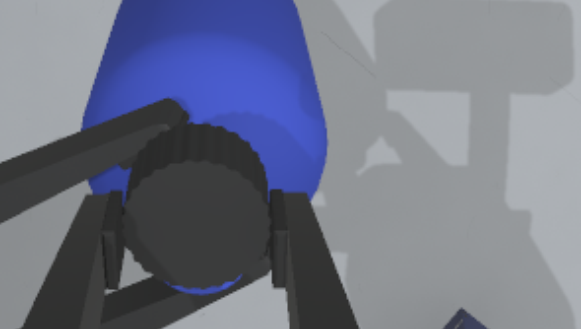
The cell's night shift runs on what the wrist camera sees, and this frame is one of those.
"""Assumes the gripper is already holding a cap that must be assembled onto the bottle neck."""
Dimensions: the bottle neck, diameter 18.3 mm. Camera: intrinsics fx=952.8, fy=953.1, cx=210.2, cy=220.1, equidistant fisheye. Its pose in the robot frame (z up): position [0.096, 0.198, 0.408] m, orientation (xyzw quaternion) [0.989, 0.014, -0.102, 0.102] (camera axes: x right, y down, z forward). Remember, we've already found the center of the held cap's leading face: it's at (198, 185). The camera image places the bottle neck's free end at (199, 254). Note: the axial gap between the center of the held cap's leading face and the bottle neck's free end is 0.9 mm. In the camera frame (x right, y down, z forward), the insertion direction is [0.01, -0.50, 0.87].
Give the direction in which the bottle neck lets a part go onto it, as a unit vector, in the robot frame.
[-0.19, 0.31, -0.93]
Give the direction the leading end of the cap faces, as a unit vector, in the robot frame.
[-0.19, 0.31, -0.93]
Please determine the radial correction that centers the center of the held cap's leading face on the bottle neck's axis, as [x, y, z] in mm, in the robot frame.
[-0.7, -13.7, -4.5]
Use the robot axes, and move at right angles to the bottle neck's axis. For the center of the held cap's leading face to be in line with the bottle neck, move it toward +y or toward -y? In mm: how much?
-y, 13.7 mm
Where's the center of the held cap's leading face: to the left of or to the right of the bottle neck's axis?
Left
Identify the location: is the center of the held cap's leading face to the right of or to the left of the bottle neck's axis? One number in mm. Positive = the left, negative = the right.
0.8
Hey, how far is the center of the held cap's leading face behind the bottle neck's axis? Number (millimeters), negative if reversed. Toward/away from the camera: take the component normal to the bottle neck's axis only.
-14.4
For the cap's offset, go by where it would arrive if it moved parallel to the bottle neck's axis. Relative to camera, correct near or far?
Far
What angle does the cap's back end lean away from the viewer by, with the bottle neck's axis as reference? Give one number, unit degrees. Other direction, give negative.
0
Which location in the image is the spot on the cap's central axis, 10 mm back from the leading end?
(196, 214)
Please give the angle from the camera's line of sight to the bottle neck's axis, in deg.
32°
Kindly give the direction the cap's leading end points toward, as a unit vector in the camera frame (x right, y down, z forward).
[0.01, -0.50, 0.87]
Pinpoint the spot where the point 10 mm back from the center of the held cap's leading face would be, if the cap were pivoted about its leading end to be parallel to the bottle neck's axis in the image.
(196, 214)
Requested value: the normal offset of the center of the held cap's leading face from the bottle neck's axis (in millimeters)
14.4 mm
